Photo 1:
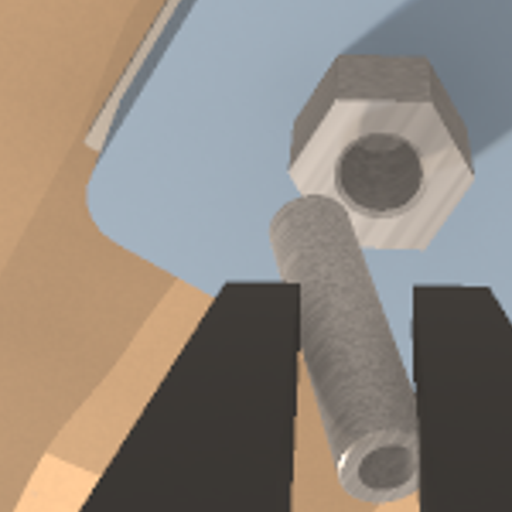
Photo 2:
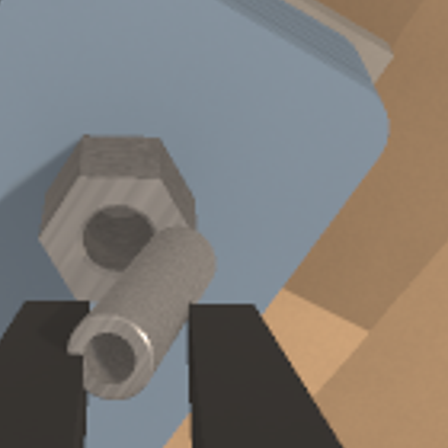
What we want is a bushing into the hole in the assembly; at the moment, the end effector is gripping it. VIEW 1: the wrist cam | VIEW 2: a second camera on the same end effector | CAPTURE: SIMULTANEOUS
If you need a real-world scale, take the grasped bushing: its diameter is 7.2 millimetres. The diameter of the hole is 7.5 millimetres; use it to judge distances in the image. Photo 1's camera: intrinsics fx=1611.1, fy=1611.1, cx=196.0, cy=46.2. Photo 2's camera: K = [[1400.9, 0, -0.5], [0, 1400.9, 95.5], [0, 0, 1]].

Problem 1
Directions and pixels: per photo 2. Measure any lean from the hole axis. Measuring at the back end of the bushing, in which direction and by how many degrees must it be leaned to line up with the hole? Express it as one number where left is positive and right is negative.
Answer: -12°
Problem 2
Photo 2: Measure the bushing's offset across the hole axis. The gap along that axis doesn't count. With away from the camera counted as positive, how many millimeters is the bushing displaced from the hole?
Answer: -1.6 mm
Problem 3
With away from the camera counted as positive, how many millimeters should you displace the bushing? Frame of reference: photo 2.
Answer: 1.6 mm
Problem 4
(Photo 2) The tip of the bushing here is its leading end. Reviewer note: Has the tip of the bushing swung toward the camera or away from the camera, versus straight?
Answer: The tip has swung 10° away from the camera.
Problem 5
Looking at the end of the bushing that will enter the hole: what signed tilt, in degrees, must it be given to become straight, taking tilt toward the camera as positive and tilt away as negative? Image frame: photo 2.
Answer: 10°
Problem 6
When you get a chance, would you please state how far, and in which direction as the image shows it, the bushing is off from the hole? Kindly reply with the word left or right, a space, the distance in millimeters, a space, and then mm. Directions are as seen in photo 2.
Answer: right 6.3 mm
